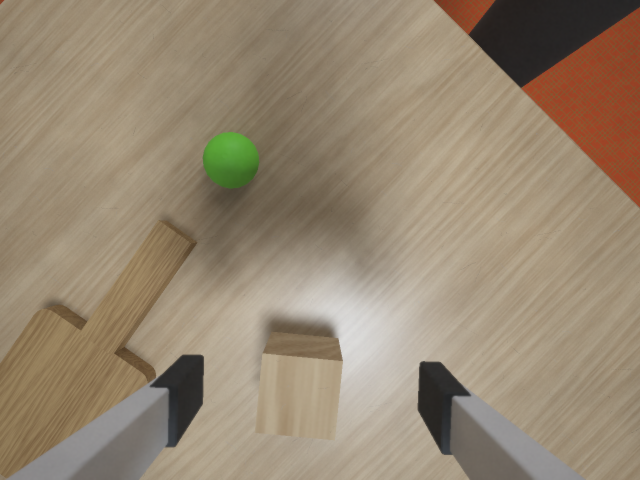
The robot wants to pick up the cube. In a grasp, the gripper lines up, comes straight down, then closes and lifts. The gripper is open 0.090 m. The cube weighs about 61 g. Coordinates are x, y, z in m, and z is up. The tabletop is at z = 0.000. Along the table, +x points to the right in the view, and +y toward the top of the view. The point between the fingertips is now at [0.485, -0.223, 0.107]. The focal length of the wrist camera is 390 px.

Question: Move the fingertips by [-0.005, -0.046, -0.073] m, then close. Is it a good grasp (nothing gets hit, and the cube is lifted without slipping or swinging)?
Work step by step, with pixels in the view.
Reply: Open fingertips: [230, 408] and [378, 413]
Their height above the table: 0.034 m
Way in: clear.
The fingers overlap it by 0.012 m from their tips.
Width at the pads: 0.046 m
Once gripped, the pads press on it head-on.
Weight: about 61 g
Center of mass: [300, 381], 0.016 m horizontally from the middle of where it's gripped
The pads can hold that.
Answer: Yes.

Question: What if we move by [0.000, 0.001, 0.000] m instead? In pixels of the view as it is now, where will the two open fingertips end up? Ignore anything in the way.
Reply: [203, 377] and [418, 383]

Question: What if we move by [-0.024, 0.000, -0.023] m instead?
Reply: [167, 361] and [355, 367]

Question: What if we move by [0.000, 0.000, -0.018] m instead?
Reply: [215, 364] and [407, 370]

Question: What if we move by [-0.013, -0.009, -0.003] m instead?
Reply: [174, 397] and [385, 403]
